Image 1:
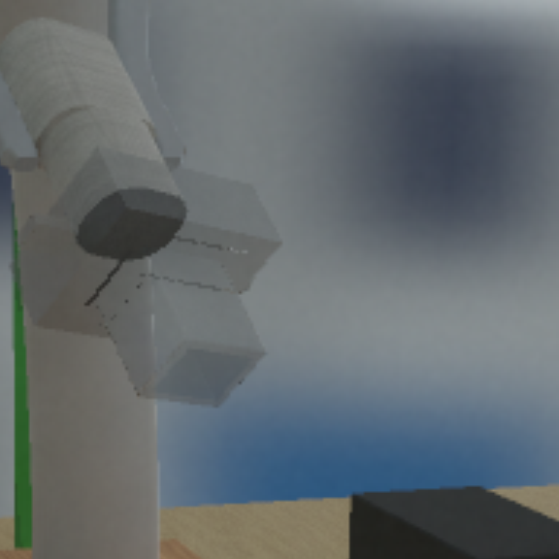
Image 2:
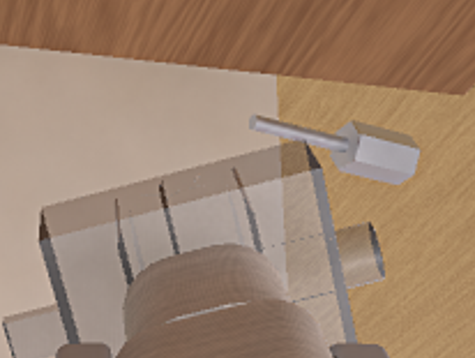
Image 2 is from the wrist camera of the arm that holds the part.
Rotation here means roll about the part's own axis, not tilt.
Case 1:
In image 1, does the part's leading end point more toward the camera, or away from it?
Toward
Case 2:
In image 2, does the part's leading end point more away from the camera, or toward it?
Away
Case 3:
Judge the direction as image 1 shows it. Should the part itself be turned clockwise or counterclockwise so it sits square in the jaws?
Counterclockwise
